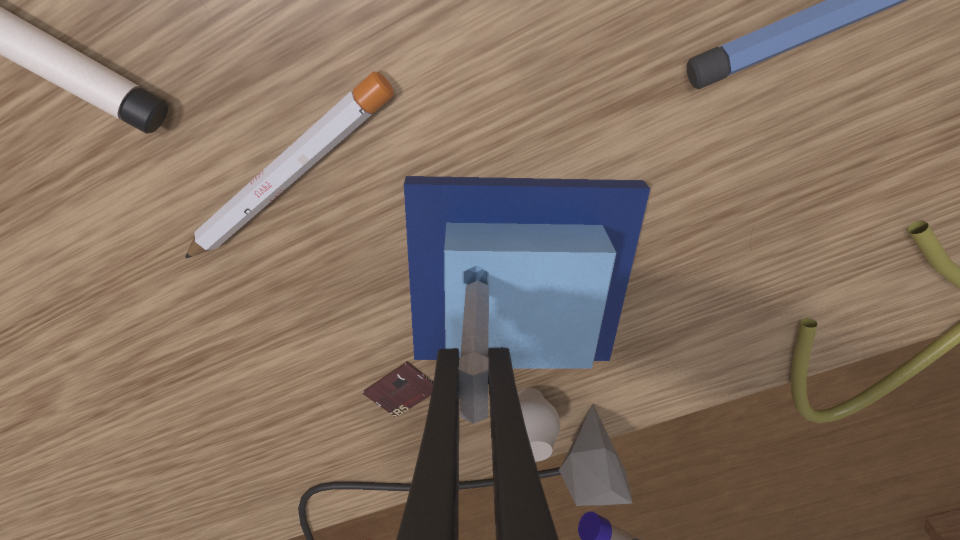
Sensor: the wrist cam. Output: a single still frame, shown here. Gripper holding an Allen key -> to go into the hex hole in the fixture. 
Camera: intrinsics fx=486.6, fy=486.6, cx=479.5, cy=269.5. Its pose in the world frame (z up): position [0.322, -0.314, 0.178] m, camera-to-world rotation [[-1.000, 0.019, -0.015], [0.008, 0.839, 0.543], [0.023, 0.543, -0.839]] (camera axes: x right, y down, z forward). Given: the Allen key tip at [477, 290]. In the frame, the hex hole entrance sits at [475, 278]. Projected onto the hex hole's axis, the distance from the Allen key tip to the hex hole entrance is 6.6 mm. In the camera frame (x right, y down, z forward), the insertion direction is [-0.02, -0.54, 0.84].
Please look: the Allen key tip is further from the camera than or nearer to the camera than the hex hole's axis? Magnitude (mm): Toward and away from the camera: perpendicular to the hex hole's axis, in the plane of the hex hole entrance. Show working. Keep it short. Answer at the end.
Leading end at [477, 290], hex hole at [475, 278]
Gap along the axis ≈ 6.6 mm
Pushed straight in, it lands at [477, 280]
Its miss has a component of 2.0 px further from the camera
Scale that way ≈ 2.27 px/mm
Offset = 2.0 / 2.27 = 0.9 mm
Final answer: 0.9 mm further
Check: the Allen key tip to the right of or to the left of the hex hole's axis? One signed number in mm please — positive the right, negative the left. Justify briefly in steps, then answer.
Leading end at [477, 290], hex hole at [475, 278]
Gap along the axis ≈ 6.6 mm
Pushed straight in, it lands at [477, 280]
Its miss has a component of 1.6 px to the right
Scale that way ≈ 2.73 px/mm
Offset = 1.6 / 2.73 = 0.6 mm
Final answer: 0.6
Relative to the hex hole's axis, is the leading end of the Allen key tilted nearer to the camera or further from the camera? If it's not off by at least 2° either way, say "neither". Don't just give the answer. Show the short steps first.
Leading end at [477, 290]
30 mm back along its center line: [475, 347]
If it were straight, that would be at [479, 347]
The difference has a component of 0.5 px nearer to the camera
At about 2.48 px/mm, that's 0.5 / 2.48 = 0.2 mm
Its back end leans asin(0.2 / 30) = 0° that way
Final answer: neither
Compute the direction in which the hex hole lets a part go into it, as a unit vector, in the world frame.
[0.00, 0.00, -1.00]
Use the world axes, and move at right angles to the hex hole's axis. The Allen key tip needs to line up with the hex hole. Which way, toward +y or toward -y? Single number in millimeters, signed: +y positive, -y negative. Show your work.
Move to the right ≈ -0.6 mm, along [-1.00, -0.01, 0.00]
Move further from the camera ≈ -0.9 mm, along [-0.01, 1.00, 0.00]
y: -0.6 × -0.01 + -0.9 × 1.0 = -0.9 mm
Final answer: -0.9
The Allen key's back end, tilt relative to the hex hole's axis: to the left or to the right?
Left
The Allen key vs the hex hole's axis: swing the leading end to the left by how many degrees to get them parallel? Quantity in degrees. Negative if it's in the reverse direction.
2
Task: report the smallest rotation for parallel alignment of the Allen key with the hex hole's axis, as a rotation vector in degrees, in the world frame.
[0, -2, 0]
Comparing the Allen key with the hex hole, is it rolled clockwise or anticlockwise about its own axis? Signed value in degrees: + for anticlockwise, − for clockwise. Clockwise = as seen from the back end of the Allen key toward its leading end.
2
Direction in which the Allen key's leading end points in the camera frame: [0.02, -0.54, 0.84]
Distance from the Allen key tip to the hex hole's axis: 1.1 mm
